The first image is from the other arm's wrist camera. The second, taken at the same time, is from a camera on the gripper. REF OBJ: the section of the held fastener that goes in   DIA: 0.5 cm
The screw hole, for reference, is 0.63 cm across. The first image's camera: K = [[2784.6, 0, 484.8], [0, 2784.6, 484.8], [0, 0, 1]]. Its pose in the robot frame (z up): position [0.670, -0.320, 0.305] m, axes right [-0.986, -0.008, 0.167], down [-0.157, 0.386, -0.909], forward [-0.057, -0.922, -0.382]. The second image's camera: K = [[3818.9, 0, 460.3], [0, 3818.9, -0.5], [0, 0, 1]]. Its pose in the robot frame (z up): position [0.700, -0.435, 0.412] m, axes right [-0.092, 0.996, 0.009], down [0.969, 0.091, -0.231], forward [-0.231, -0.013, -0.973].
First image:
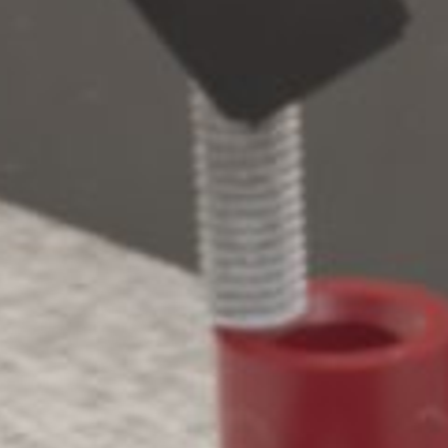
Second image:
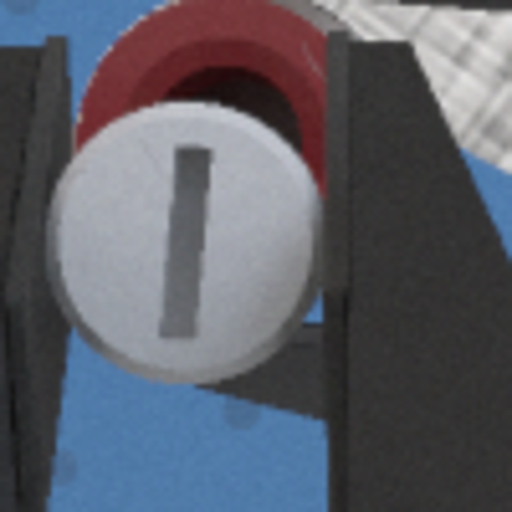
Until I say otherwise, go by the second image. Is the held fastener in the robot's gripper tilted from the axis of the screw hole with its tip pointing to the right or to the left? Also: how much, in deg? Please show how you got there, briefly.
Tip at [217, 237]
20 mm back along its center line: [193, 241]
If it were straight, that would be at [190, 236]
The difference has a component of 2.8 px to the right
At about 28.6 px/mm, that's 2.8 / 28.6 = 0.1 mm
Its back end leans asin(0.1 / 20) = 0° that way
Answer: 0°
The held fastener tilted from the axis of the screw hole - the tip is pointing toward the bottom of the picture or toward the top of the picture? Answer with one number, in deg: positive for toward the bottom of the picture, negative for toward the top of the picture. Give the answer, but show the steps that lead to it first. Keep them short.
Tip at [217, 237]
20 mm back along its center line: [193, 241]
If it were straight, that would be at [190, 236]
The difference has a component of 5.6 px toward the bottom of the picture
At about 28.63 px/mm, that's 5.6 / 28.63 = 0.2 mm
Its back end leans asin(0.2 / 20) = 1° that way, so its tip points toward the top of the picture
Answer: -1
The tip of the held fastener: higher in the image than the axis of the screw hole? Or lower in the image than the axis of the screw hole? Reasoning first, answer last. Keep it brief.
Tip at [217, 237], screw hole at [223, 141]
Gap along the axis ≈ 0.6 mm
Pushed straight in, it lands at [218, 237]
Its miss has a component of 96.4 px toward the bottom of the picture
Scale that way ≈ 24.77 px/mm
Offset = 96.4 / 24.77 = 3.9 mm
Answer: Lower
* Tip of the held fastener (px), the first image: [255, 311]
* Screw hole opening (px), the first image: [337, 322]
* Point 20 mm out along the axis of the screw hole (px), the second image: [198, 125]
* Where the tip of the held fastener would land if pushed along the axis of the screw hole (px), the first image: [255, 323]
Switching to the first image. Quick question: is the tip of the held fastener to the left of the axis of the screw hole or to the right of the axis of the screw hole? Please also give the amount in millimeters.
Left, 3.9 mm
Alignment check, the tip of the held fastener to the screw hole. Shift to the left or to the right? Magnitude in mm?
Right, 3.9 mm
